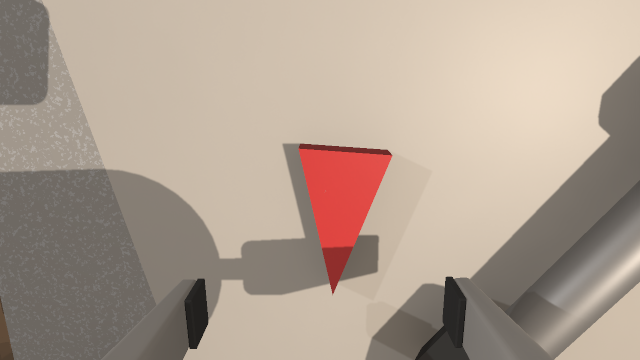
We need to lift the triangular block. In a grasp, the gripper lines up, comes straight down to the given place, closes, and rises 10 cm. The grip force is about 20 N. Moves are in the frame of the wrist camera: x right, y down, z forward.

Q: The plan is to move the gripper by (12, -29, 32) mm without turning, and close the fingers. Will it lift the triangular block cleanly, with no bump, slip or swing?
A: Yes.

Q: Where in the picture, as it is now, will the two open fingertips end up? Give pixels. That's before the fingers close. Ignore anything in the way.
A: (254, 210) and (448, 209)

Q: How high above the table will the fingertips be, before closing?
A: 5 mm

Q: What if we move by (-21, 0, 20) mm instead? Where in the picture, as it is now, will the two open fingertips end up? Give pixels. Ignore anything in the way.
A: (168, 285) and (375, 284)

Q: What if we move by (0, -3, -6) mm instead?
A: (201, 296) and (447, 294)

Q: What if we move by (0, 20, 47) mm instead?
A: (235, 312) and (412, 311)
